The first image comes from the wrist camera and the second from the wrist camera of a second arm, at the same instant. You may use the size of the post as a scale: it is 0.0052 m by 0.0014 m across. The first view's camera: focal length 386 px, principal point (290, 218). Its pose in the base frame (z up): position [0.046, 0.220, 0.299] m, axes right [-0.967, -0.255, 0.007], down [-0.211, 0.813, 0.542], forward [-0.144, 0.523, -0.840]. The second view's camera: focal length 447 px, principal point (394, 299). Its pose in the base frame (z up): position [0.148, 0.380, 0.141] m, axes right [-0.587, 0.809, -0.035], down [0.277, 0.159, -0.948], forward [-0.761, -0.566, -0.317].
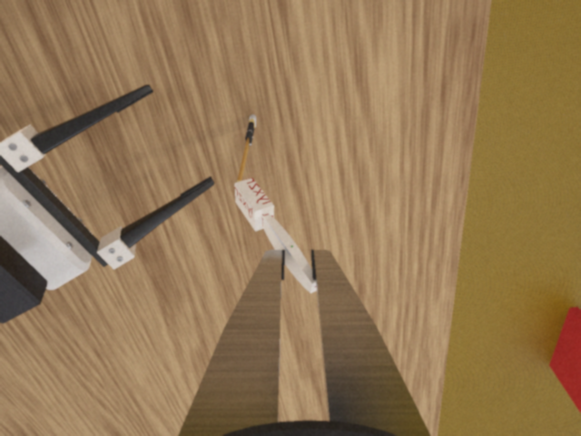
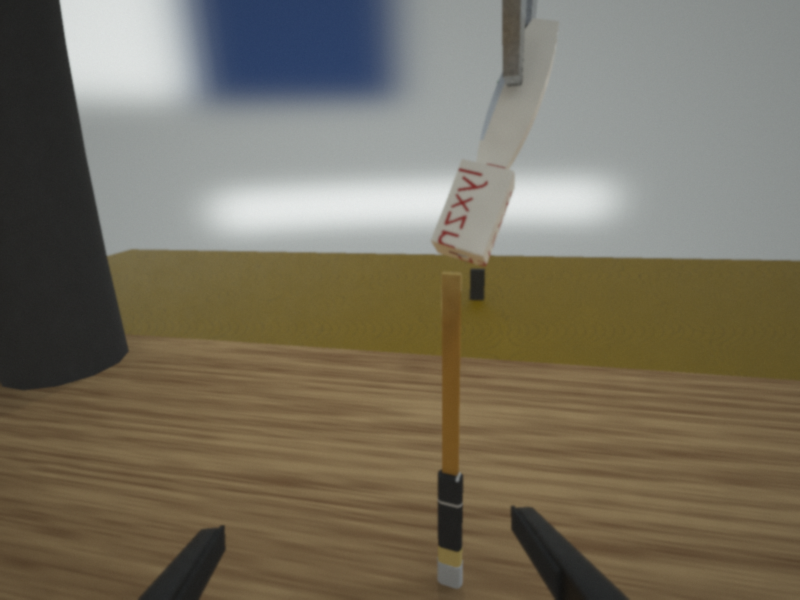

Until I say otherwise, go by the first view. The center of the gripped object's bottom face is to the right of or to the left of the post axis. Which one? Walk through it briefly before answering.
Leading end at (244, 190), post at (238, 184)
Gap along the axis ≈ 4.2 mm
Pushed straight on, it lands at (244, 186)
Its miss has a component of 6.4 px to the right
Scale that way ≈ 1.83 px/mm
Offset = 6.4 / 1.83 = 3.5 mm
Final answer: Right
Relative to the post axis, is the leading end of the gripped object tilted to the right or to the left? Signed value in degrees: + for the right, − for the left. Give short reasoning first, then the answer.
Leading end at (244, 190)
50 mm back along its center line: (290, 254)
If it were straight, that would be at (233, 245)
The difference has a component of 59.3 px to the right
At about 2.21 px/mm, that's 59.3 / 2.21 = 26.8 mm
Its rear end leans asin(26.8 / 50) = 32° that way, so its leading end points to the left
Final answer: -32
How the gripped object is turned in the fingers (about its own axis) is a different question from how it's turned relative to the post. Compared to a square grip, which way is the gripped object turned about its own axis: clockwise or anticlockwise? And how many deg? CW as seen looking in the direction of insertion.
Clockwise, 4 degrees
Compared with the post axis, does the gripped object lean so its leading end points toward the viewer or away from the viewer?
Toward
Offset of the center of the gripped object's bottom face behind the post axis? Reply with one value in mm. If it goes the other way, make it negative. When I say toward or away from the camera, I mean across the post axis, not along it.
0.1
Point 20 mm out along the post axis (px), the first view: (234, 203)
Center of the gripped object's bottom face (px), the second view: (458, 254)
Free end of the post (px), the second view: (451, 272)
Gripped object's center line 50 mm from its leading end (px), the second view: (520, 88)
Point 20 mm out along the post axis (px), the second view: (451, 195)
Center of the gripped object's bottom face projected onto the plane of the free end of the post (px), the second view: (458, 269)
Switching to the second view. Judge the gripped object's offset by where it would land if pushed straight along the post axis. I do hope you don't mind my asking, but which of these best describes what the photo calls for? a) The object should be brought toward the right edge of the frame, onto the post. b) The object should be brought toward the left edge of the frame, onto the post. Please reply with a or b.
b
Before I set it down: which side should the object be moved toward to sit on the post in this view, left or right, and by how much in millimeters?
Left, 1.8 millimeters
